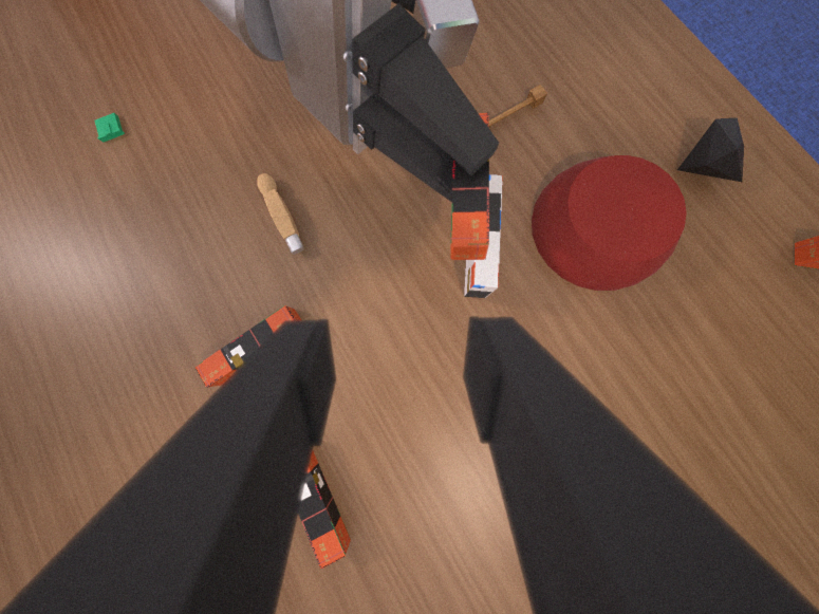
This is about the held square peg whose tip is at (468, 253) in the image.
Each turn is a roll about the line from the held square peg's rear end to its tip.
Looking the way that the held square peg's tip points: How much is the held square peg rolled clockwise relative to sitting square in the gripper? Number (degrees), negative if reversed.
+17
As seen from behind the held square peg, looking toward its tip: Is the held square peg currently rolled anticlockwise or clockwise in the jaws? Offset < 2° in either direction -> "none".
clockwise
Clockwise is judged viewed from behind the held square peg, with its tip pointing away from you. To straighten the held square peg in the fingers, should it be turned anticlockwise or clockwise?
anticlockwise
